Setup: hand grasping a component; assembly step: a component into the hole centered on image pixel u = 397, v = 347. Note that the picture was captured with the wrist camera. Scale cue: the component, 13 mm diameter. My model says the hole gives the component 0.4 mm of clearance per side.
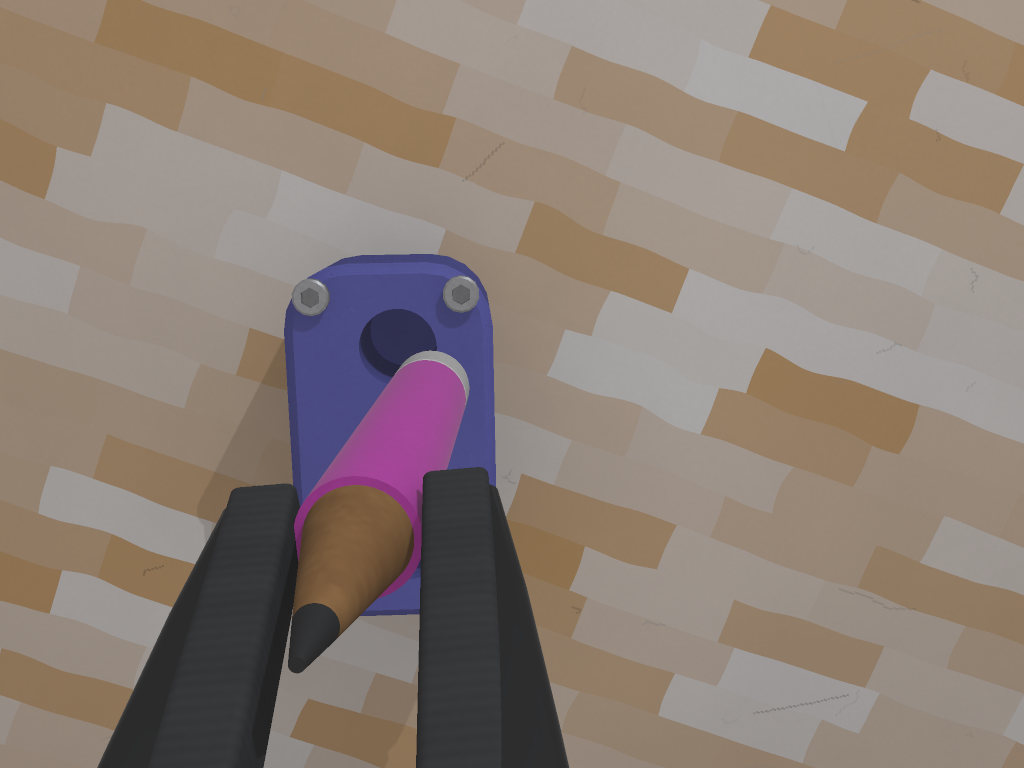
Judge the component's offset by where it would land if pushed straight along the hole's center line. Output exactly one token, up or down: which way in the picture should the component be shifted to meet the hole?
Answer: up

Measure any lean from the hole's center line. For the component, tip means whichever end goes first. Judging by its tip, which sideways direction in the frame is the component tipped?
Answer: Right

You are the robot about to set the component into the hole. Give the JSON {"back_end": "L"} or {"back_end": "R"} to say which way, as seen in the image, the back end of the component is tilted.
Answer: {"back_end": "L"}

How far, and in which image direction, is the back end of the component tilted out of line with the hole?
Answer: 3° to the left

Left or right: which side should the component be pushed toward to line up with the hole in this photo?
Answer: left

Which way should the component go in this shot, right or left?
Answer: It should go left.
